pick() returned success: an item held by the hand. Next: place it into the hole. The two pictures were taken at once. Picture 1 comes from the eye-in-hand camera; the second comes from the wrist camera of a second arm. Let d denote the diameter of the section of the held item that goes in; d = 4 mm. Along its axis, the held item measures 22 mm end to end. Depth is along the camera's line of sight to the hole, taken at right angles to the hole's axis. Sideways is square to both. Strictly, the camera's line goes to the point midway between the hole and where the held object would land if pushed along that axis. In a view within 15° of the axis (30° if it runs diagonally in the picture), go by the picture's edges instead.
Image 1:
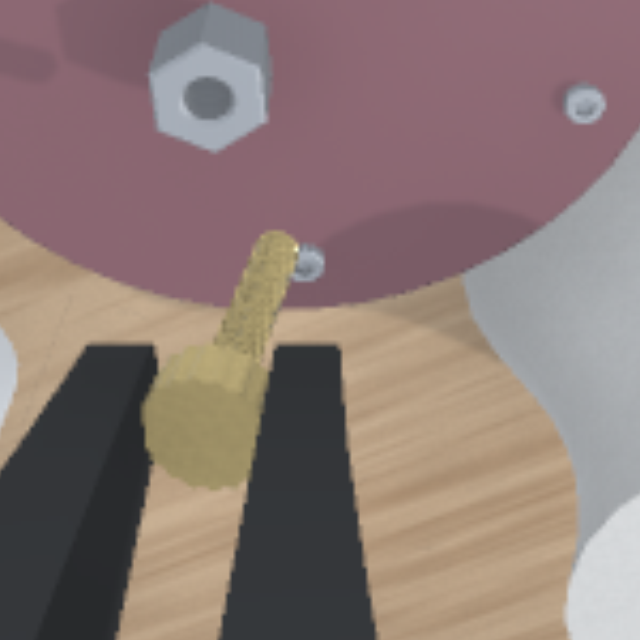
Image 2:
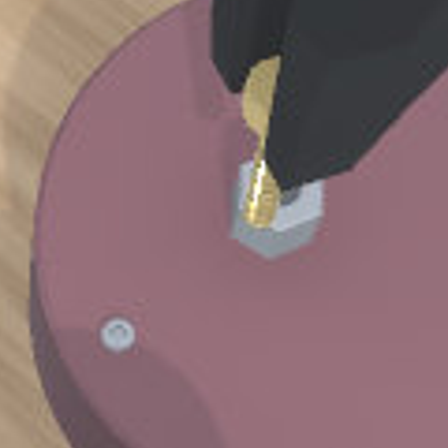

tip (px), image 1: [277, 249]
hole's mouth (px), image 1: [207, 101]
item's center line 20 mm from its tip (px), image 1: [210, 418]
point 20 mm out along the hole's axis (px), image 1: [178, 244]
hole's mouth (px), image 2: [282, 187]
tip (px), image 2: [258, 215]
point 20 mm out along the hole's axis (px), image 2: [314, 102]
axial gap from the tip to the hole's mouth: 11 mm
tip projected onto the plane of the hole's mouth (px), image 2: [244, 255]
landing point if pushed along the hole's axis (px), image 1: [284, 174]
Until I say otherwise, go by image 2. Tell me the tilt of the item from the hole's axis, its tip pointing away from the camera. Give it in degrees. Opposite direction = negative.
-11
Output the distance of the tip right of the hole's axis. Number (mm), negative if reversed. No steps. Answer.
-1
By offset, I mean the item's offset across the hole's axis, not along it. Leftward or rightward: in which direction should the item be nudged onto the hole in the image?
Rightward
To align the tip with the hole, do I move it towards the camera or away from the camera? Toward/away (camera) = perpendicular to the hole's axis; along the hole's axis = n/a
away
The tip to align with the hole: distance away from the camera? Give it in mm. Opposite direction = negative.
+11
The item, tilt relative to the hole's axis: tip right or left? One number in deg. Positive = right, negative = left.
+4
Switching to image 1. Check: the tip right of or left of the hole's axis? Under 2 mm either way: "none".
right
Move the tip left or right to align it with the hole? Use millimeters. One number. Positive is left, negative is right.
+8
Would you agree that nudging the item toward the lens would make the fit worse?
No
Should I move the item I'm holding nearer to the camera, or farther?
I should move it nearer.
